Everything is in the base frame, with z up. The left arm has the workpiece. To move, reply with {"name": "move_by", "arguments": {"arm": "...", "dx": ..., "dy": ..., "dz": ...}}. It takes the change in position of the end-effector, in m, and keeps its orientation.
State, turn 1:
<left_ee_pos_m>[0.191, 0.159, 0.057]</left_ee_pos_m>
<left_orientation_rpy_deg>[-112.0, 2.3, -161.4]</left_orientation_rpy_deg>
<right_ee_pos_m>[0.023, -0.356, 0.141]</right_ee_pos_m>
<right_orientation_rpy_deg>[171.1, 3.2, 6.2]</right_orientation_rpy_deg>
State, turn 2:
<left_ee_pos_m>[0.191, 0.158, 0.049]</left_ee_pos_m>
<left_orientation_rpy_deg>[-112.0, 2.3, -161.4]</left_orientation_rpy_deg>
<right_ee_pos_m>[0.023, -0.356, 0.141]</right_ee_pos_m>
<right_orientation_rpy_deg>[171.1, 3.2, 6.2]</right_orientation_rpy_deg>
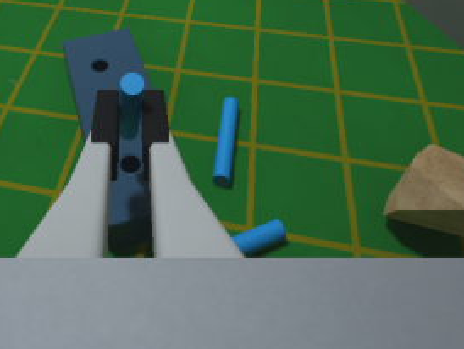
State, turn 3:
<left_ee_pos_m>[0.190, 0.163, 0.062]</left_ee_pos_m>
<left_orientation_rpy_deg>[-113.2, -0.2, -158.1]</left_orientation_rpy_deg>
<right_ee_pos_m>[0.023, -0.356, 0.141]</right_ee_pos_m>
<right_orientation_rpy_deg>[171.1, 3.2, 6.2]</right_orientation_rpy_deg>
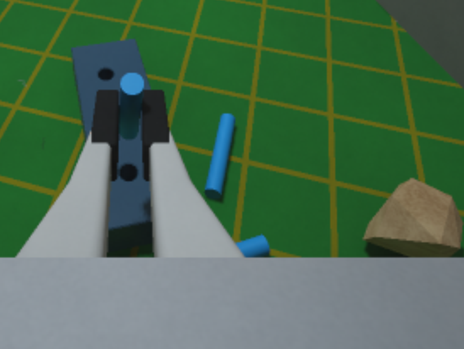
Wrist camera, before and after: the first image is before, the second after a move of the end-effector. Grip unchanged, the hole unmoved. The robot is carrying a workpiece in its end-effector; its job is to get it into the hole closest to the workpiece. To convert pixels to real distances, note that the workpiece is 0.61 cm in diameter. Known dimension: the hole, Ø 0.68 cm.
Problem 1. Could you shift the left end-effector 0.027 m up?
{"name": "move_by", "arguments": {"arm": "left", "dx": 0.000, "dy": 0.000, "dz": 0.027}}

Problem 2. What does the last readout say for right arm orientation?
[171.1, 3.2, 6.2]

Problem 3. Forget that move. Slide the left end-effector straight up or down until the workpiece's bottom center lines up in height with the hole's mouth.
{"name": "move_by", "arguments": {"arm": "left", "dx": 0.000, "dy": 0.000, "dz": -0.032}}
